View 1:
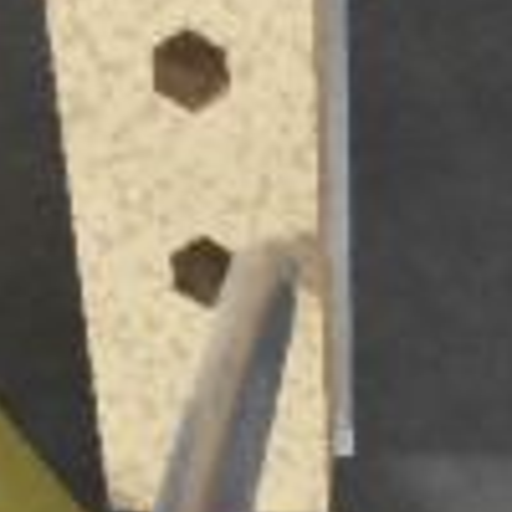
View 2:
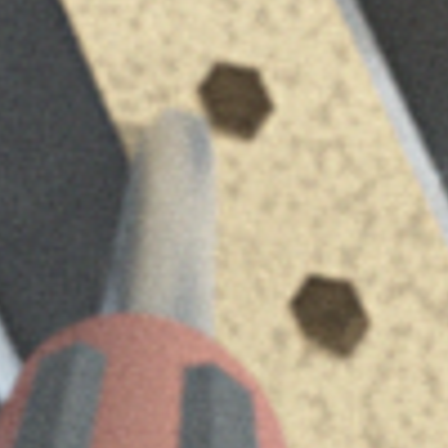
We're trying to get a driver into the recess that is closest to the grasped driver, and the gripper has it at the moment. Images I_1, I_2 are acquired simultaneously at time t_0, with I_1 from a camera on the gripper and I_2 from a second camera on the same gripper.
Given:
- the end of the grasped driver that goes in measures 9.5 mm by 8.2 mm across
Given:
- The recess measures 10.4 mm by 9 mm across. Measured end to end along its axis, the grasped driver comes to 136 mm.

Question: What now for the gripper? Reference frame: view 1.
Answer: Tilt the driver's tail end 4° away from the camera, pivoting on its tip. Turn it 6° counterclockwise, as seen from its tail end. Shift the driver 7.2 mm left and 3.8 mm away from the camera. Then push it straight in.
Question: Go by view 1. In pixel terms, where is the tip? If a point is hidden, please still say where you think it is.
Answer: (266, 272)
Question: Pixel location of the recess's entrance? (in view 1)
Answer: (206, 273)
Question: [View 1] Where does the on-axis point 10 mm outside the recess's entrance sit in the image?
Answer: (196, 309)
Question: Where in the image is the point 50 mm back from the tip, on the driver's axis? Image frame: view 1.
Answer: (217, 457)
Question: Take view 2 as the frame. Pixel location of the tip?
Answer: (178, 144)
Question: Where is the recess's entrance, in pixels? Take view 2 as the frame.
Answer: (233, 101)
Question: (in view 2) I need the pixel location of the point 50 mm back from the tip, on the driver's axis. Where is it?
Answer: (161, 292)
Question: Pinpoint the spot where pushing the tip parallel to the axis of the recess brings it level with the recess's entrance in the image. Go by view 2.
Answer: (179, 140)
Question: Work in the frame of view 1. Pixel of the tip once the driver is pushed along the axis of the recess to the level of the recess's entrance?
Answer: (268, 263)
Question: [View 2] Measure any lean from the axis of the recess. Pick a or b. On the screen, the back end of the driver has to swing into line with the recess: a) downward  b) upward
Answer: b
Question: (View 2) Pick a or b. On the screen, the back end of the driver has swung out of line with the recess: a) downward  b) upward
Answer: a
